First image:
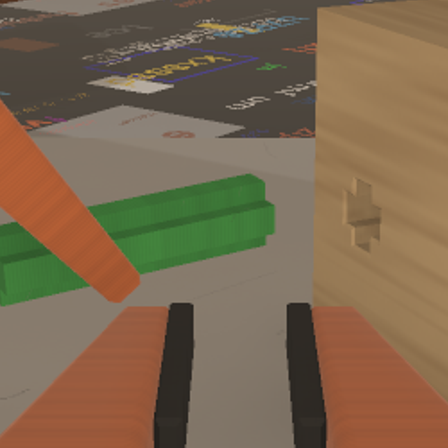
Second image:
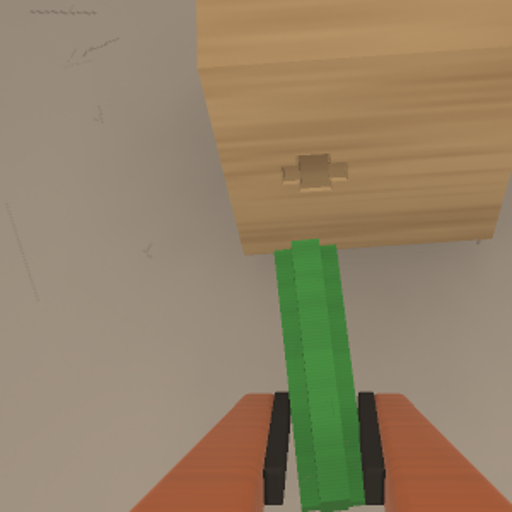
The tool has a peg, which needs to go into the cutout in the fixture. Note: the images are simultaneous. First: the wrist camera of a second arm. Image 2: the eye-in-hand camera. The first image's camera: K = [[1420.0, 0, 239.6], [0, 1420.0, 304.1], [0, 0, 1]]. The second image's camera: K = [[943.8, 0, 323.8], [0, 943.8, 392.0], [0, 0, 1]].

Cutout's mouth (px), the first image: [361, 216]
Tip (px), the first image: [258, 209]
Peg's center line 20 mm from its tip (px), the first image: [128, 237]
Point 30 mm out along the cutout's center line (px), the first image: [168, 245]
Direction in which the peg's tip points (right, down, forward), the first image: [0.88, -0.22, 0.42]
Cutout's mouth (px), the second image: [314, 173]
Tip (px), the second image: [305, 253]
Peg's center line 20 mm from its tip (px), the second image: [319, 377]
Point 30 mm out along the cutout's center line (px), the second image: [324, 346]
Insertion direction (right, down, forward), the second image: [-0.06, -0.94, 0.32]
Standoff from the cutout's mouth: 15 mm
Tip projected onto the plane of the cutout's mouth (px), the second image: [300, 165]
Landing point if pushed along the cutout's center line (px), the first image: [354, 195]

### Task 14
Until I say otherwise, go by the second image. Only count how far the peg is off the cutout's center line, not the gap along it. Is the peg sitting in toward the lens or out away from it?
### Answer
in

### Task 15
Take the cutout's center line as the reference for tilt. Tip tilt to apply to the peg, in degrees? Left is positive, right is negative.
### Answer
-3.2°

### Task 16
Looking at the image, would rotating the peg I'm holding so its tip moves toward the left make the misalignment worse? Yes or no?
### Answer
Yes

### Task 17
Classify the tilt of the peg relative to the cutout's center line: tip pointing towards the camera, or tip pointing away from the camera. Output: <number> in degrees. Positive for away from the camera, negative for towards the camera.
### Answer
-2.8

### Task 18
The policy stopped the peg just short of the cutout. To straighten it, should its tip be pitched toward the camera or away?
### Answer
Its tip should be pitched away from the camera.

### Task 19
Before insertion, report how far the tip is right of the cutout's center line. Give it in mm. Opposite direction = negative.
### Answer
-2

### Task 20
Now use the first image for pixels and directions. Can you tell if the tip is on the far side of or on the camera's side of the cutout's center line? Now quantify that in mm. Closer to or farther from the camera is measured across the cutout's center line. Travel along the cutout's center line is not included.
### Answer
1 mm to the far side

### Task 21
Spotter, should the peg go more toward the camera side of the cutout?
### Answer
Yes
